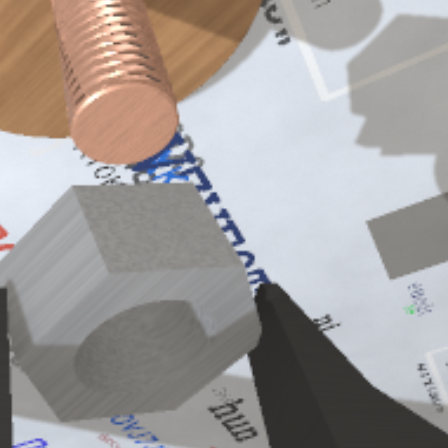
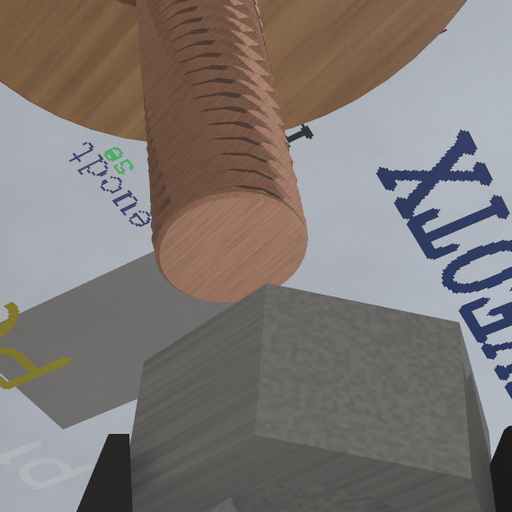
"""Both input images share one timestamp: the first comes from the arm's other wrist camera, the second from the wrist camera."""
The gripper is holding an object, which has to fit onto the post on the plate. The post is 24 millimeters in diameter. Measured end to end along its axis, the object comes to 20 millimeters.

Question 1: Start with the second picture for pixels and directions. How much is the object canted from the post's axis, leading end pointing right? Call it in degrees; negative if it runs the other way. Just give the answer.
10.5
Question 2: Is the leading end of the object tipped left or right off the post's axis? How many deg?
Right, 10.5°
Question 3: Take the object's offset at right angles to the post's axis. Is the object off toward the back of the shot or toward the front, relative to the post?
Toward the front
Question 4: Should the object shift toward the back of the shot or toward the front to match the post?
Toward the back
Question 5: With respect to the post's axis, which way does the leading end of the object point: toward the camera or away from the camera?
Toward
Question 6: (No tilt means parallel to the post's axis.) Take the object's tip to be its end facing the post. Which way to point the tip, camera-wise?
Away from the camera.
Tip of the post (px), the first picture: [125, 128]
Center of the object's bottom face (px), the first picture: [108, 261]
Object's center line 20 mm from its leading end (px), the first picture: [145, 348]
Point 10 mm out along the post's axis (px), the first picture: [132, 159]
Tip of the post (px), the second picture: [231, 252]
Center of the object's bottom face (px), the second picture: [316, 394]
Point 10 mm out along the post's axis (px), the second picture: [238, 300]
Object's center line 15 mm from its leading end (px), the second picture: [313, 500]
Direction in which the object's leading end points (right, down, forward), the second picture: [0.14, -0.73, 0.66]
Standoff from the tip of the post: 0.032 m
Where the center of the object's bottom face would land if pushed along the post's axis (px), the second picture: [283, 225]
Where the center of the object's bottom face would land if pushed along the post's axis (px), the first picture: [89, 147]
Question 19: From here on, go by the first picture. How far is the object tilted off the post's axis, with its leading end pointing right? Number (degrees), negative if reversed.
-10.6
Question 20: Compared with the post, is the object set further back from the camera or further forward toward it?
Further back
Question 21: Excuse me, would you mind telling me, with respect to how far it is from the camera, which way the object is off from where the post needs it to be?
Too far from the camera
